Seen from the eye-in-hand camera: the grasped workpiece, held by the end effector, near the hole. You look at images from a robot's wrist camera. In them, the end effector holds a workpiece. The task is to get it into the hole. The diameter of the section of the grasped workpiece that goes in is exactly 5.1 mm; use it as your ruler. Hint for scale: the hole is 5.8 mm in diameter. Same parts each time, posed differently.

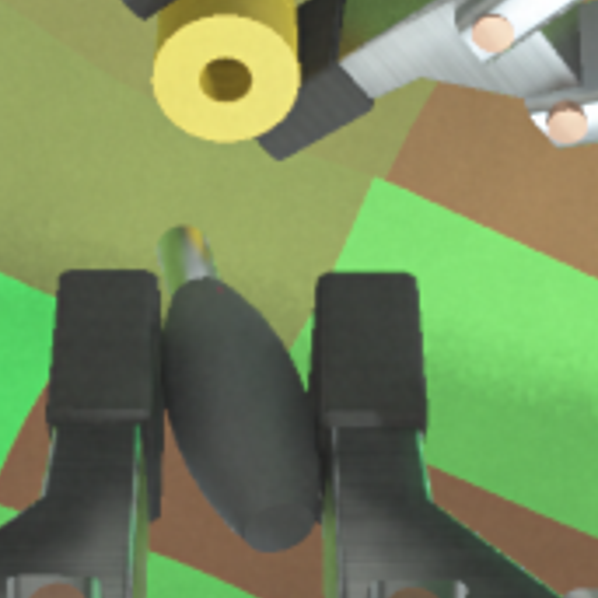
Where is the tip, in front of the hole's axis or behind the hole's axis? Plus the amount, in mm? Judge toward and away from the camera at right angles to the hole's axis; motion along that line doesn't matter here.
Behind, 0.4 mm

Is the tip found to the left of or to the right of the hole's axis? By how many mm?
Left, 4.0 mm

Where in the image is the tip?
(180, 244)

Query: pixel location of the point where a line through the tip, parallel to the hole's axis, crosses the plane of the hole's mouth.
(189, 82)

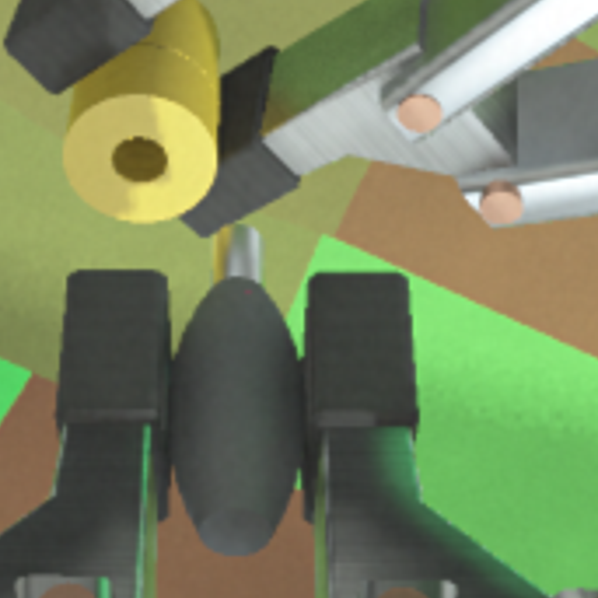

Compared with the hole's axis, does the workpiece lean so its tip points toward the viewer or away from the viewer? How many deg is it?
0 degrees

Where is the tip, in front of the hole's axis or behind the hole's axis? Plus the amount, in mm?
In front, 1.7 mm

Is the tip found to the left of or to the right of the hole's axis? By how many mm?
Right, 10.2 mm

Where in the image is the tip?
(237, 242)

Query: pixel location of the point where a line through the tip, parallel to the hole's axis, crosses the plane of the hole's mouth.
(238, 151)

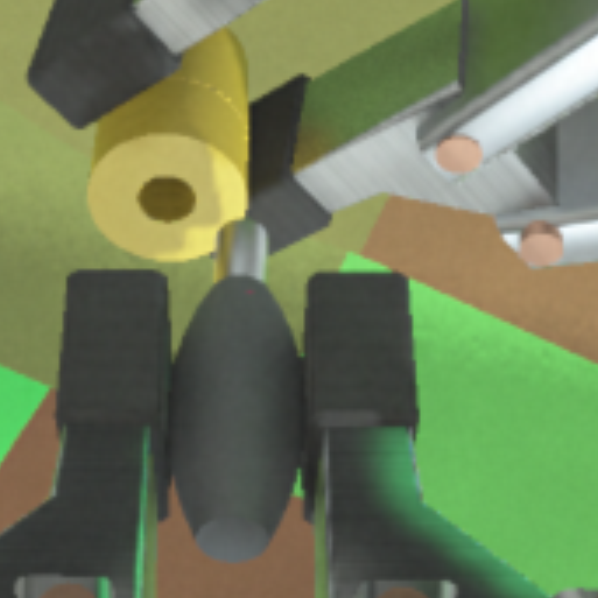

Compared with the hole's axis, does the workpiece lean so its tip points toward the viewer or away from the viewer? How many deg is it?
Toward, 1 degree

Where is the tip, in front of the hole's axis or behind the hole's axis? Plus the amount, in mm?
In front, 2.3 mm

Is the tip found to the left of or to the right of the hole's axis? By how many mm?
Right, 7.5 mm

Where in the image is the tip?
(241, 236)

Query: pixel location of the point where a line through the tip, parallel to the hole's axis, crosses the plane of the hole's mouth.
(242, 185)

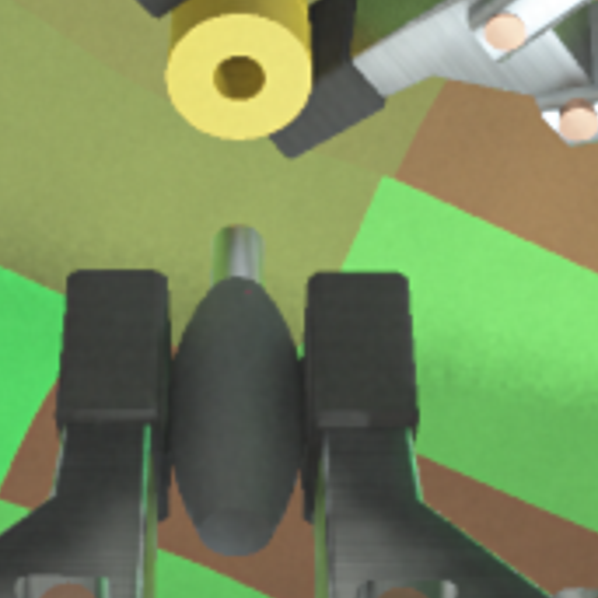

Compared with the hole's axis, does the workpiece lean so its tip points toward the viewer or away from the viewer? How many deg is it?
0 degrees

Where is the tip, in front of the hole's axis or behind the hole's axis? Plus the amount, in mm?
0.0 mm

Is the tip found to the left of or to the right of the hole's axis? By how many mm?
0.0 mm

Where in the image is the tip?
(237, 242)

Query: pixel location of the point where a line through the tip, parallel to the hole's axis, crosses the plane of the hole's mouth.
(239, 78)

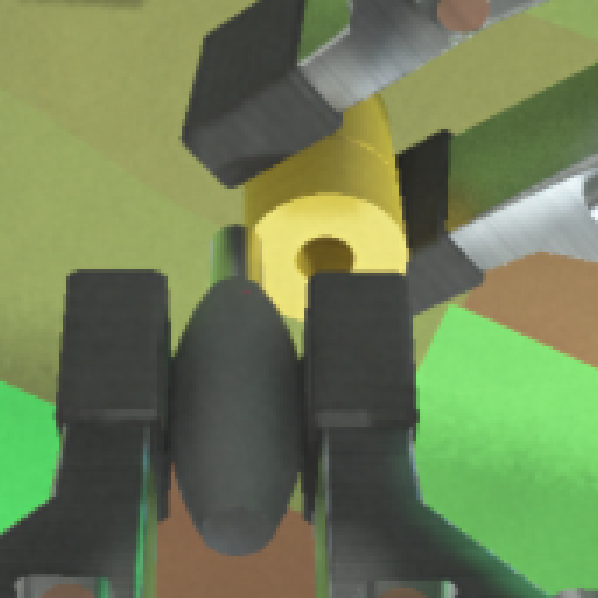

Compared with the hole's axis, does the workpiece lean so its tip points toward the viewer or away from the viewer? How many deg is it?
0 degrees

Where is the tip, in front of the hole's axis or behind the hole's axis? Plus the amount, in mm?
In front, 4.2 mm

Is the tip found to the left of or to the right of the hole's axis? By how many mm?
Left, 8.6 mm

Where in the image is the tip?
(236, 243)

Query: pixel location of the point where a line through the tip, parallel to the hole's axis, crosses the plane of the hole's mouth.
(236, 229)

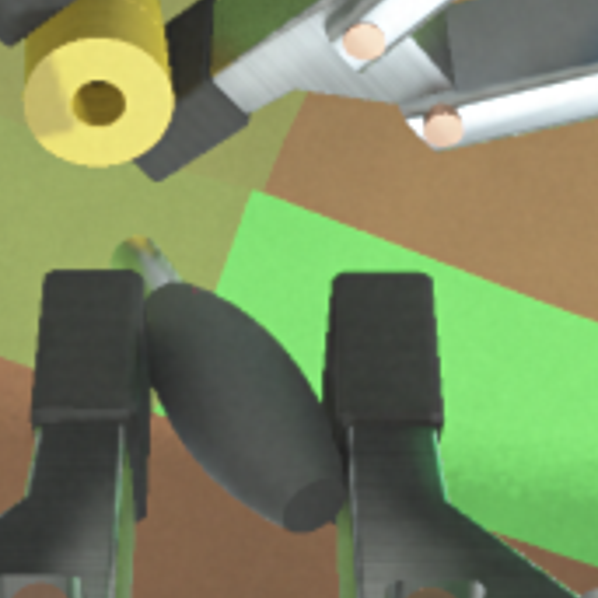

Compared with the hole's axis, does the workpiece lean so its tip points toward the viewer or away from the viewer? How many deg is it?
Away, 1 degree

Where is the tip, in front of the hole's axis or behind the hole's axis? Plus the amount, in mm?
Behind, 1.1 mm

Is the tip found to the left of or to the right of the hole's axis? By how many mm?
Right, 2.4 mm

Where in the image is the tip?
(132, 256)

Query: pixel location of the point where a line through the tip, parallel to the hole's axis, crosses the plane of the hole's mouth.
(121, 111)

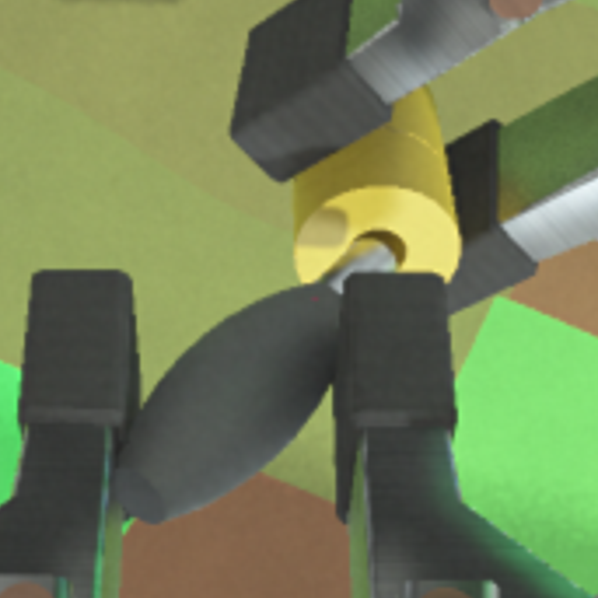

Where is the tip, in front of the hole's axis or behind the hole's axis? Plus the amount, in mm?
In front, 2.7 mm

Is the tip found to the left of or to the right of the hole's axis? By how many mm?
Left, 0.2 mm

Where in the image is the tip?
(375, 259)

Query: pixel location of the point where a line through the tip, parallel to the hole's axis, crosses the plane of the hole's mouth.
(372, 232)

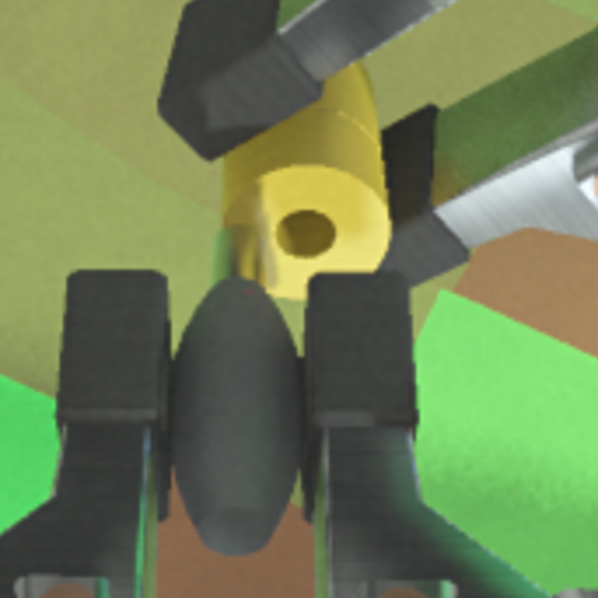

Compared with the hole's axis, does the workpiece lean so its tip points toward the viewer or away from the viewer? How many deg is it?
0 degrees

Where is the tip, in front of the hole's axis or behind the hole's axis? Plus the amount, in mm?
Behind, 0.7 mm

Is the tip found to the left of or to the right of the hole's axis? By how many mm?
Left, 6.5 mm

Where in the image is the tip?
(238, 243)

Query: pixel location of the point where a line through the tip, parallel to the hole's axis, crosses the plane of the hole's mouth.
(238, 242)
